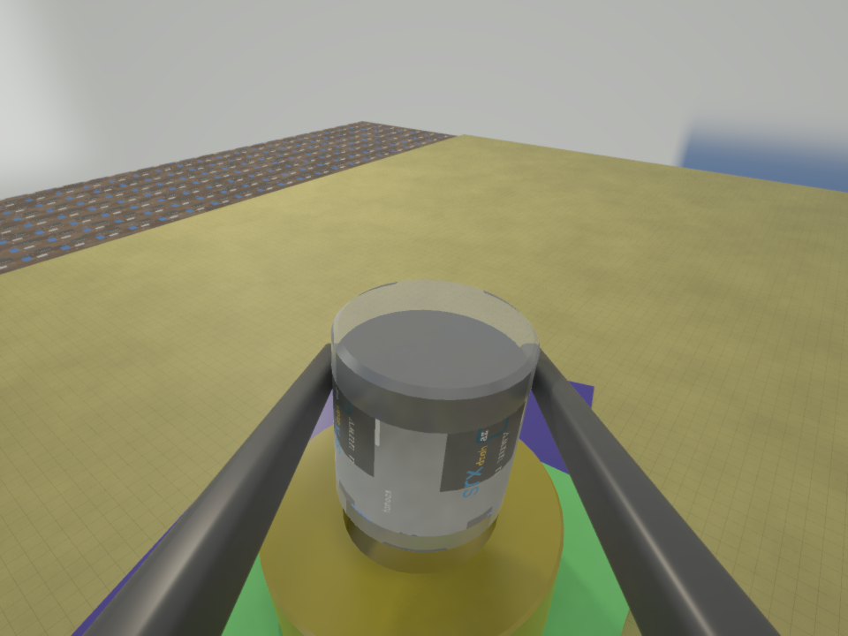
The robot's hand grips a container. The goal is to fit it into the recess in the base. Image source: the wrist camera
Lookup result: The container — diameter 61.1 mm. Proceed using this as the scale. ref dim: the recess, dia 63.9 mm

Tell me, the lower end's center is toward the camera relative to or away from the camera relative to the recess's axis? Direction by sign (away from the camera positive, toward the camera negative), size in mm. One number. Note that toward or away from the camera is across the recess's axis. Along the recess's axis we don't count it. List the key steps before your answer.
Lower end at (421, 477), recess at (421, 498)
Gap along the axis ≈ 26.0 mm
Pushed straight in, it lands at (422, 522)
Its miss has a component of 23.4 px toward the camera
Scale that way ≈ 2.13 px/mm
Offset = 23.4 / 2.13 = 11.0 mm
Final answer: -11.0
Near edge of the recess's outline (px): (422, 573)
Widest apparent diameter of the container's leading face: 158 px
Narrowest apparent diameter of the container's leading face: 126 px
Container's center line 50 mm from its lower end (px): (432, 369)
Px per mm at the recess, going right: 2.4
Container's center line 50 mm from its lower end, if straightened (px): (418, 368)
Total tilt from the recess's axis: 5°
